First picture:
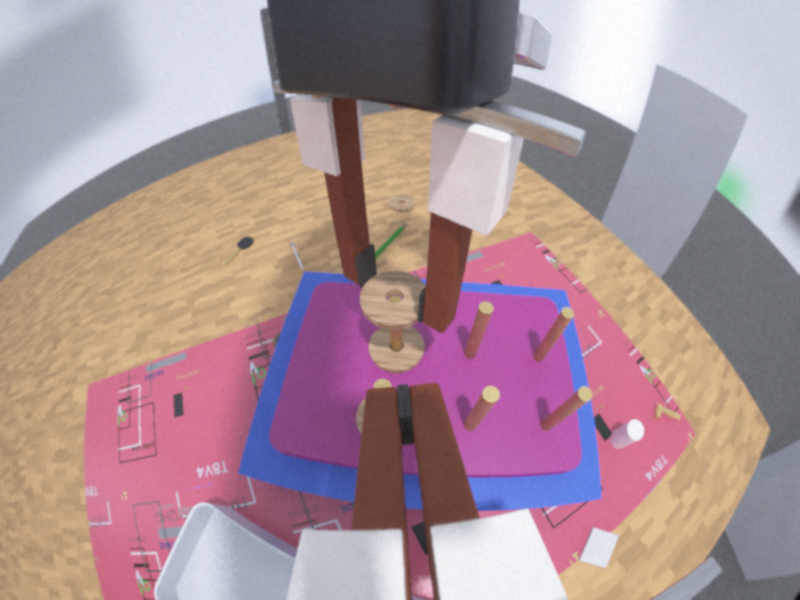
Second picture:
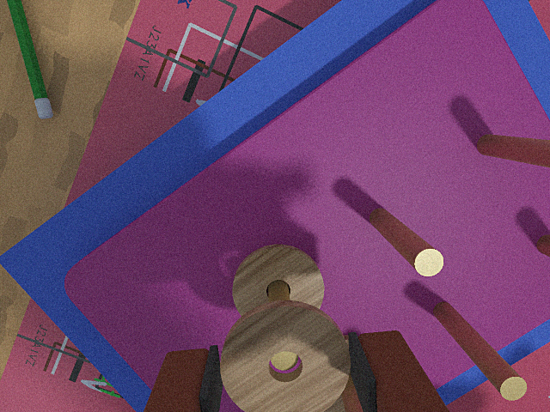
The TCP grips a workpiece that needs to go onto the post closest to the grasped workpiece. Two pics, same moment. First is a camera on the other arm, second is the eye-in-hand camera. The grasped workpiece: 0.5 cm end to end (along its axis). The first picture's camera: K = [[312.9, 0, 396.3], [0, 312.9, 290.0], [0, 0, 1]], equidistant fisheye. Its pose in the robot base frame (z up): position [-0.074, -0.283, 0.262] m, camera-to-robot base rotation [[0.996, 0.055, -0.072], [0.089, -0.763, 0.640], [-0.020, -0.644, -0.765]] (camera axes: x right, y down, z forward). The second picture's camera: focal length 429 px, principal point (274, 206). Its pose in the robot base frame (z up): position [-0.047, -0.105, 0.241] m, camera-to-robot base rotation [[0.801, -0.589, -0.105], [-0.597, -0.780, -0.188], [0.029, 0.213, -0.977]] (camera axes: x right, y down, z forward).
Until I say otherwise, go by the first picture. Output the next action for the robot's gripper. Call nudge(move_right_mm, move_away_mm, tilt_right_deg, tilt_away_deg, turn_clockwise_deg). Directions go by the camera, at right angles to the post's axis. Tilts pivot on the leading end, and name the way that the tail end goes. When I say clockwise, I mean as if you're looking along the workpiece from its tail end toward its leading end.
nudge(0.0, 0.1, 0, 0, 0)

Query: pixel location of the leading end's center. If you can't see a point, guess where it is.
(394, 301)

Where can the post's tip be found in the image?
(394, 301)

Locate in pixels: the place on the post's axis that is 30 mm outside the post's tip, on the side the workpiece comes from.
(393, 265)

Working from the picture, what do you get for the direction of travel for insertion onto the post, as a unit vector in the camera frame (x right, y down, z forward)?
[0.02, 0.64, 0.76]

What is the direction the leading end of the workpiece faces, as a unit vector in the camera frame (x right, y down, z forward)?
[0.02, 0.64, 0.76]

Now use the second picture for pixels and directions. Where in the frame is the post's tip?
(284, 357)

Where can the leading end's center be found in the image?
(284, 358)

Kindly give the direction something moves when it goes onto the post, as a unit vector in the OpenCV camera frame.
[-0.03, -0.21, 0.98]

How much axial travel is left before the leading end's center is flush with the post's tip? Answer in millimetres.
0 mm

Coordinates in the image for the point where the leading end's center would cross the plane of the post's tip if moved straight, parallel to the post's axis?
(284, 358)

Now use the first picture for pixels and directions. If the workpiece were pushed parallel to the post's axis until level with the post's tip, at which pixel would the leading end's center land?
(394, 301)
